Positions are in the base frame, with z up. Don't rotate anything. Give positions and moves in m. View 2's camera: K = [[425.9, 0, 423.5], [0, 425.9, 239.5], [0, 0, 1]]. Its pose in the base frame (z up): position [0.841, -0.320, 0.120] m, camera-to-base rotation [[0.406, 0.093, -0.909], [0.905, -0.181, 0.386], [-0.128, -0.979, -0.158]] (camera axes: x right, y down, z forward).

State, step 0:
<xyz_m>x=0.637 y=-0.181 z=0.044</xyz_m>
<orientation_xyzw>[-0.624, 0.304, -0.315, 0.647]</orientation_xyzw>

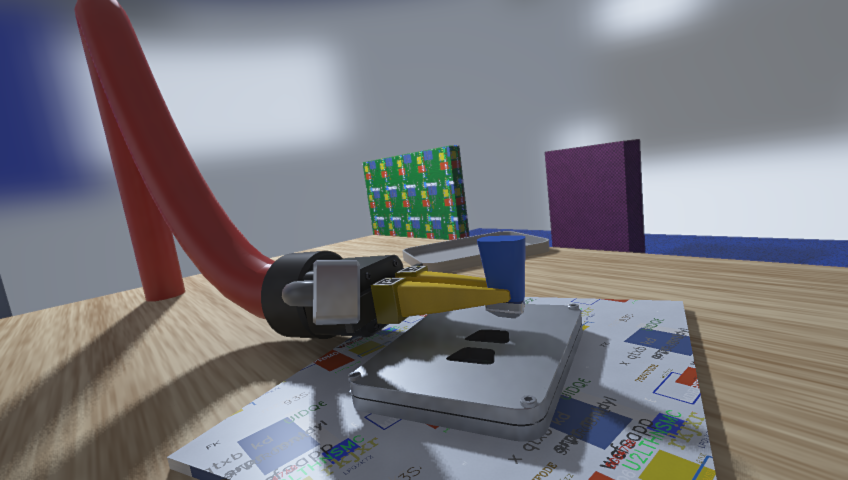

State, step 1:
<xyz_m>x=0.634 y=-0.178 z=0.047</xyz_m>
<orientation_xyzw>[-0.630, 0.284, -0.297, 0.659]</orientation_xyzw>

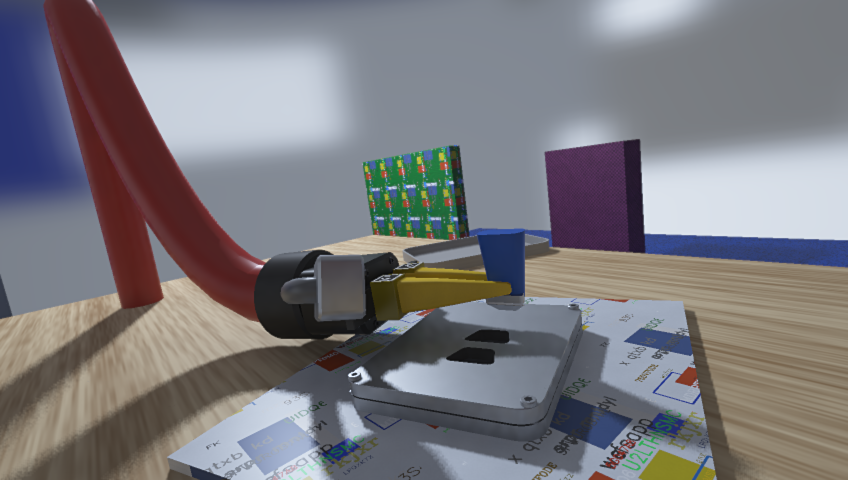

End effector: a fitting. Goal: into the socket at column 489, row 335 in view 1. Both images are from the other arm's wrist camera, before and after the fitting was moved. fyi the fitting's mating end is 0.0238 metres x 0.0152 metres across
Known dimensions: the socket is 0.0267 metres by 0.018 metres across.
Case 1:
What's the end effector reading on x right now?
0.634 m
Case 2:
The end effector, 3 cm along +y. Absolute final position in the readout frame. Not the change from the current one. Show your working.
Now at x=0.634 y=-0.178 z=0.047
Move by x=0.000 y=0.030 z=0.000
x: 0.634 + 0.000 = 0.634
y: -0.178 + 0.030 = -0.148
z: 0.047 + 0.000 = 0.047
So: x=0.634 y=-0.148 z=0.047
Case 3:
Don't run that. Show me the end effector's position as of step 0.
x=0.637 y=-0.181 z=0.044
